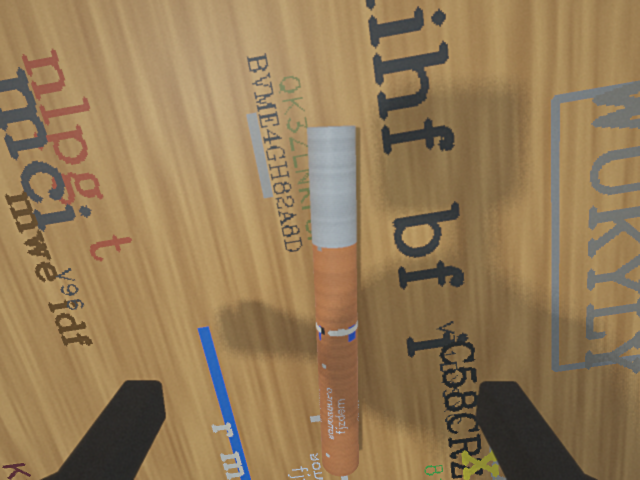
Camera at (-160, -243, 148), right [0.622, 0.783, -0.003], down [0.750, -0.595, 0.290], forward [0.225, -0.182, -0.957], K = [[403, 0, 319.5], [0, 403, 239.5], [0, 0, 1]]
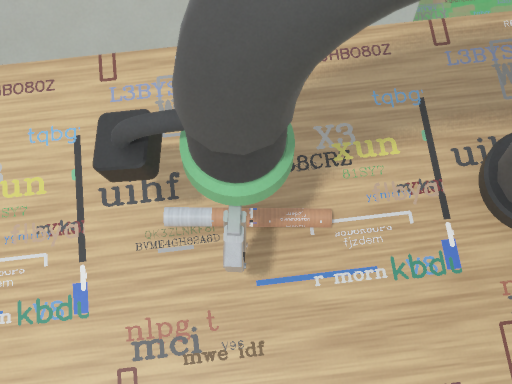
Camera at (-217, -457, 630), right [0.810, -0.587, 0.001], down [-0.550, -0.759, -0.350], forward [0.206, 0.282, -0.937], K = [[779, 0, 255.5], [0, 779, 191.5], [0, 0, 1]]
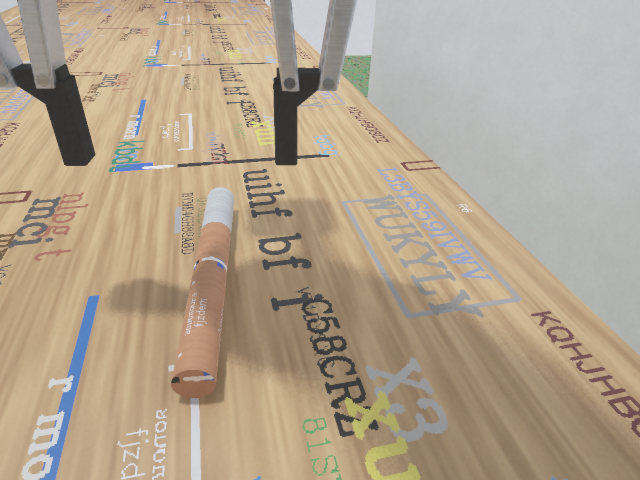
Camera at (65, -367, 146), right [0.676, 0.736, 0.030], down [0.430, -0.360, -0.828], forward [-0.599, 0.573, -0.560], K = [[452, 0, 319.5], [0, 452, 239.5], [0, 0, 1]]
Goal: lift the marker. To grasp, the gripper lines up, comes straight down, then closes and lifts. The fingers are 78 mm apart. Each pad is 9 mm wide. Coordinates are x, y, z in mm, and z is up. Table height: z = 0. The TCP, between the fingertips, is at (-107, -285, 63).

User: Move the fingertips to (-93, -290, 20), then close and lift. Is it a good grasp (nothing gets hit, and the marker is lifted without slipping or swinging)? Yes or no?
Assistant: No
